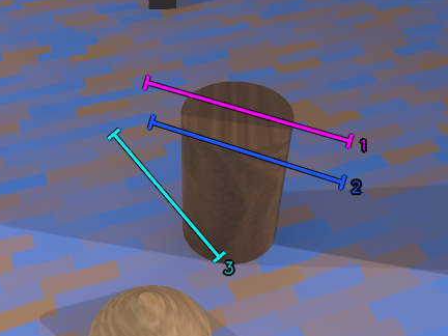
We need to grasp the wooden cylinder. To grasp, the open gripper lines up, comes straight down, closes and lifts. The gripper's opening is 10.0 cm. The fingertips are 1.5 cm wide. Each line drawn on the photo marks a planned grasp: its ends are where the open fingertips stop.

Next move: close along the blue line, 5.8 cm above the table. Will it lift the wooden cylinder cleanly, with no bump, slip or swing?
Yes
